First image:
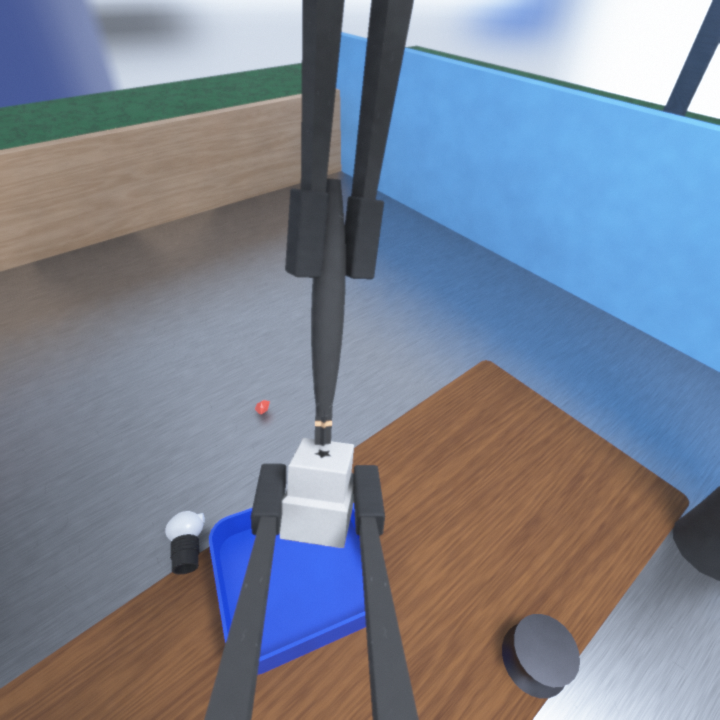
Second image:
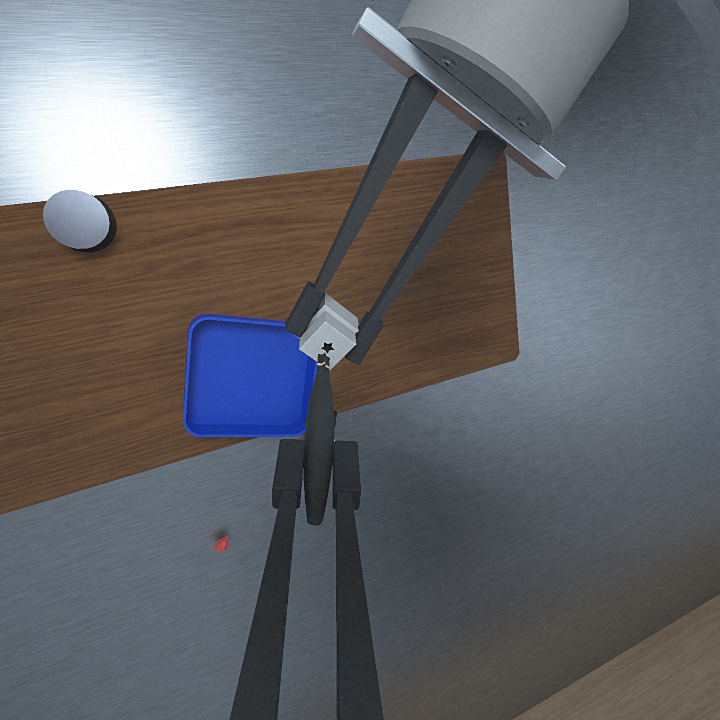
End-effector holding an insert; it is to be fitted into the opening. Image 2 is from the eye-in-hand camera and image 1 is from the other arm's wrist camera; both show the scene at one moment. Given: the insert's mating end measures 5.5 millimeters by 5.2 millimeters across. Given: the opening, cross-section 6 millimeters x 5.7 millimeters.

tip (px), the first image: [322, 443]
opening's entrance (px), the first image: [323, 453]
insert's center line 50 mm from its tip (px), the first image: [328, 288]
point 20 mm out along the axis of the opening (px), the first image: [327, 395]
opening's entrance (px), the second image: [327, 347]
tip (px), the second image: [323, 357]
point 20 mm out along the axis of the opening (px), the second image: [327, 372]
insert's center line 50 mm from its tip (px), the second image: [318, 442]
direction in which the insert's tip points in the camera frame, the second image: [-0.04, -0.61, 0.79]
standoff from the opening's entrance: 1.1 mm
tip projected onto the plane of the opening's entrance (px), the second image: [323, 355]
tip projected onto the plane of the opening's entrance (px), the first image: [322, 446]
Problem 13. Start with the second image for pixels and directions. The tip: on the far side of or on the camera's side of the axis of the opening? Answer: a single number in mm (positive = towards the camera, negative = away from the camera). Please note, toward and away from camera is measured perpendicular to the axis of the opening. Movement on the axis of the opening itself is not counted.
-4.3
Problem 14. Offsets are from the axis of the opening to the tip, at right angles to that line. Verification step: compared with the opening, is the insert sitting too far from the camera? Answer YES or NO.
YES
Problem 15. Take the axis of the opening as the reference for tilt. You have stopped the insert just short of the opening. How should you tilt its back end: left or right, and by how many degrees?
Right, 2°
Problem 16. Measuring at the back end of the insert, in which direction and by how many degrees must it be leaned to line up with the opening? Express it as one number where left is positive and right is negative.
-2°
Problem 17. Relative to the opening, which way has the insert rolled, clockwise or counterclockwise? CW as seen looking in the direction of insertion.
counterclockwise
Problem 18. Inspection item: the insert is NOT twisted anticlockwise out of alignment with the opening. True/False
False
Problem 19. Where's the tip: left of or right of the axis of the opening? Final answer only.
left
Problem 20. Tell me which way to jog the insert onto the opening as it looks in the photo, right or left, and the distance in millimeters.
Right, 2.0 millimeters
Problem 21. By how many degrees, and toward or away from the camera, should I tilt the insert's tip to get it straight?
5 degrees, away from the camera.
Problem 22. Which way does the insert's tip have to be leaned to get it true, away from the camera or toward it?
Away
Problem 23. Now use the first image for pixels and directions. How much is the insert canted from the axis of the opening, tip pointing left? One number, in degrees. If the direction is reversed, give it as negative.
-1
